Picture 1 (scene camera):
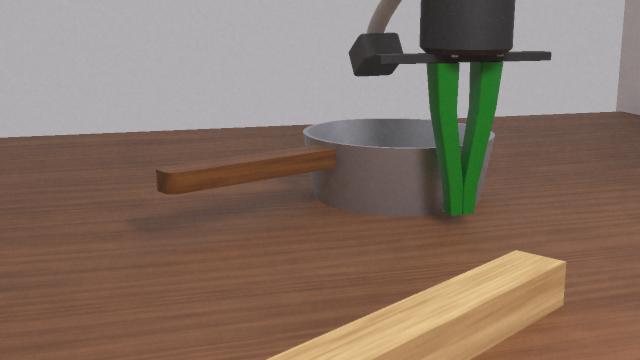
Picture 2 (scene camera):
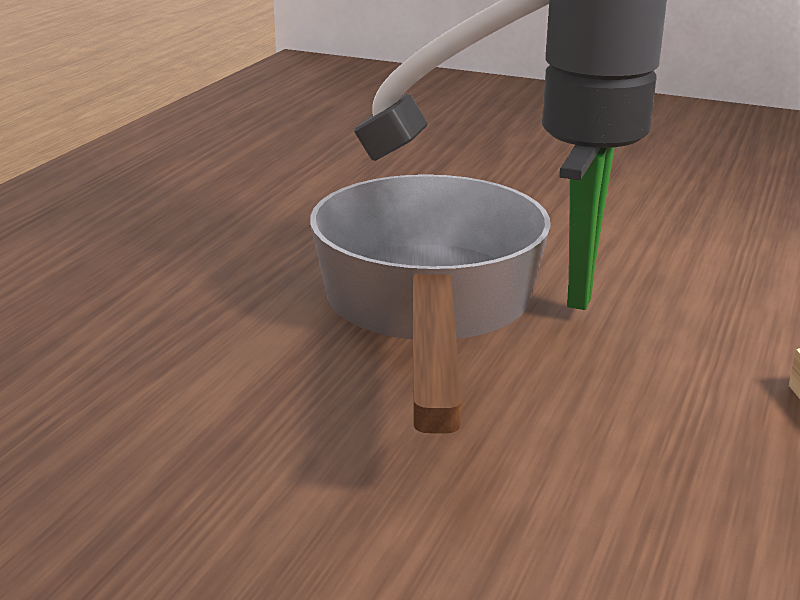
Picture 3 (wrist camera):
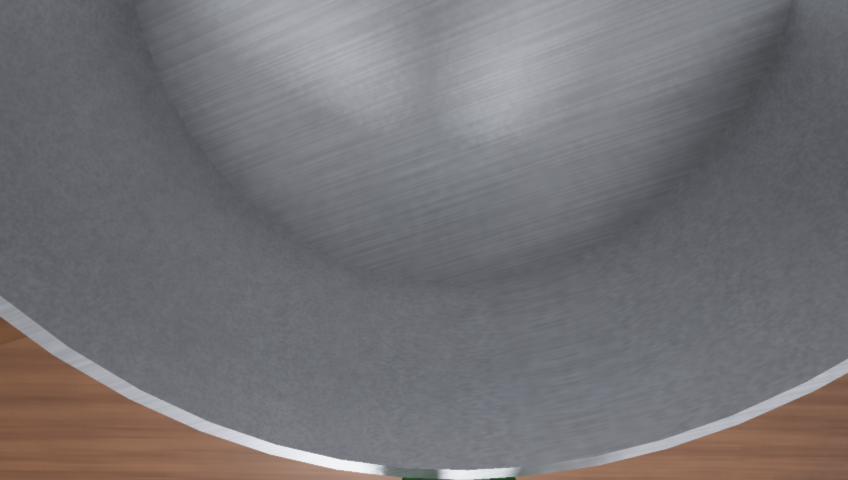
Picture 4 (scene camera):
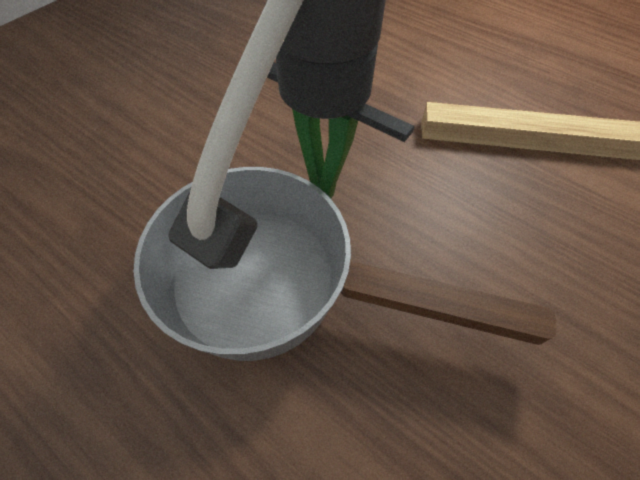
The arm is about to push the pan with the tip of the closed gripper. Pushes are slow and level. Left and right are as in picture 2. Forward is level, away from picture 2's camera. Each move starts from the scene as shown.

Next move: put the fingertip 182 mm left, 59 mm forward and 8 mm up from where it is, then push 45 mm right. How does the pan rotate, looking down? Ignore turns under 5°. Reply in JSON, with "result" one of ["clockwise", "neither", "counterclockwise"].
{"result": "clockwise"}

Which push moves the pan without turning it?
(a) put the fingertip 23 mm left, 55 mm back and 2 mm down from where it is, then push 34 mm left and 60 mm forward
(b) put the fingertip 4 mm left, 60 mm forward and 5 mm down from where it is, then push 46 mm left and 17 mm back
(b)

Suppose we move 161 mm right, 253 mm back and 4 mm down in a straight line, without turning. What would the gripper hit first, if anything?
The bar

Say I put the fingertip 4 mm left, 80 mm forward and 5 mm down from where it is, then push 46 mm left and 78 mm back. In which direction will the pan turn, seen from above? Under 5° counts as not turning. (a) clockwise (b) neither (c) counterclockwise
a

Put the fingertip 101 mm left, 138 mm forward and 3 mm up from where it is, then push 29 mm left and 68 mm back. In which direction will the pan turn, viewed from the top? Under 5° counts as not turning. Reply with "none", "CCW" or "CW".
CCW

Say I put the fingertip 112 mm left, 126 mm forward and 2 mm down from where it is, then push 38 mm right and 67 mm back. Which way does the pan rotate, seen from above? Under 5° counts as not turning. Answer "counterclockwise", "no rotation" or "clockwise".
clockwise

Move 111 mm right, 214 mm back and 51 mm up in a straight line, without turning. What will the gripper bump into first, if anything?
Nothing

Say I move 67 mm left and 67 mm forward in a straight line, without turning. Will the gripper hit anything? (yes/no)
yes

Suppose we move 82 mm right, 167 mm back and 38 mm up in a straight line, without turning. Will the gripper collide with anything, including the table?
No

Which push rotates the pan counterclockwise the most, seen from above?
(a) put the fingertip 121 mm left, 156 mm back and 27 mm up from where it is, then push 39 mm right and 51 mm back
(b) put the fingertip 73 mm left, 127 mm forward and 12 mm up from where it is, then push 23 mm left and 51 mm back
(b)
